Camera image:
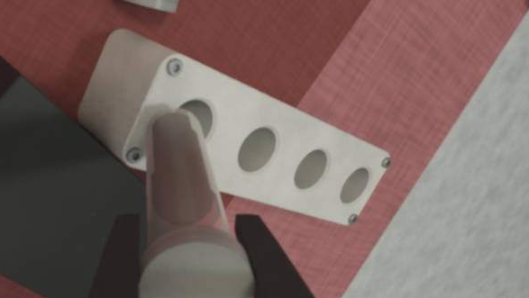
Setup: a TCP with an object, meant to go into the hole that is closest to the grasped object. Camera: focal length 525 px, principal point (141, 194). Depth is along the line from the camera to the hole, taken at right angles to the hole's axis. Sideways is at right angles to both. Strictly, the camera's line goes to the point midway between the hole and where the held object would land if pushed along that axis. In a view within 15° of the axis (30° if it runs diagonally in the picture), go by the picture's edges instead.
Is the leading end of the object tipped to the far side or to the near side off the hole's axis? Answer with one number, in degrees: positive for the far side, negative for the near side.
25
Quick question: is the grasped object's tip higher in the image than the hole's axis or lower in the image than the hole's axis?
lower
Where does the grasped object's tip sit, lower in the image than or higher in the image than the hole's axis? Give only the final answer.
lower
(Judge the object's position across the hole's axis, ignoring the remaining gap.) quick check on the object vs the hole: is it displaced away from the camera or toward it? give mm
toward the camera, 12.2 mm
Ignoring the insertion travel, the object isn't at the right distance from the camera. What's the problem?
It's too close to the camera.
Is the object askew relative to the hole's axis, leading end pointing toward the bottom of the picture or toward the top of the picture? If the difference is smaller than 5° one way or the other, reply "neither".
up
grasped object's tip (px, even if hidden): (173, 133)
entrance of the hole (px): (192, 127)
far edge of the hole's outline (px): (208, 138)
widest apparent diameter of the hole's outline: 55 px
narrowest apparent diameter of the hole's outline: 41 px
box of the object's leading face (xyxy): [148, 109, 198, 156]
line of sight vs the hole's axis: 42°
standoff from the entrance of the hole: 6.5 mm
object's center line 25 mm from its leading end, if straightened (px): (210, 158)
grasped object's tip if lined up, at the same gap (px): (201, 132)
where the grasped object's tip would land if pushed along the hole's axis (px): (165, 127)
